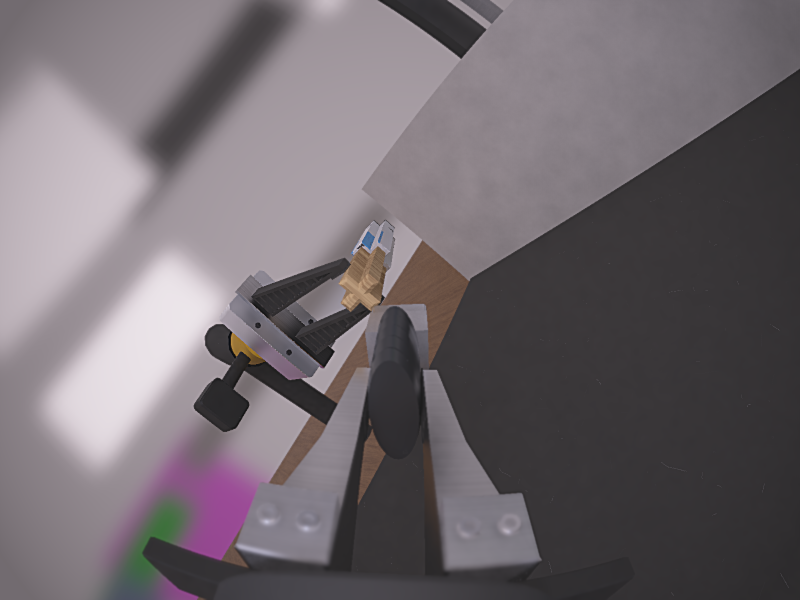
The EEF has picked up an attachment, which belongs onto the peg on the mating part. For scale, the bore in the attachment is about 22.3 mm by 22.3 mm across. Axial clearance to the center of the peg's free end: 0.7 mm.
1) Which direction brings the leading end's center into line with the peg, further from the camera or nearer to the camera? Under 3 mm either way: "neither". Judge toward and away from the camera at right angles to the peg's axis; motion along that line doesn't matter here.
nearer
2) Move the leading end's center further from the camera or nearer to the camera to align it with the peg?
nearer
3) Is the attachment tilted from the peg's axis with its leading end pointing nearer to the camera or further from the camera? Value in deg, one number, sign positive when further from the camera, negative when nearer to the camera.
-1
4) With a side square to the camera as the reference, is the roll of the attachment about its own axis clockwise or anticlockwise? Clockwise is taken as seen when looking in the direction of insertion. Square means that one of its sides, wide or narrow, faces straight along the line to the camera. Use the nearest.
anticlockwise
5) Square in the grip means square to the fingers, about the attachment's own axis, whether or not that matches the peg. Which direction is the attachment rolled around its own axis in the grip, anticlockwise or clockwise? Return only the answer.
anticlockwise
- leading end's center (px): (400, 328)
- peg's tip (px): (358, 294)
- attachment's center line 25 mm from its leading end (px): (398, 355)
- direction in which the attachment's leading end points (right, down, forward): [0.05, -0.39, 0.92]
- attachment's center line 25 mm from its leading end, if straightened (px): (399, 354)
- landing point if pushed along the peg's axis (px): (400, 327)
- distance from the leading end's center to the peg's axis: 27 mm
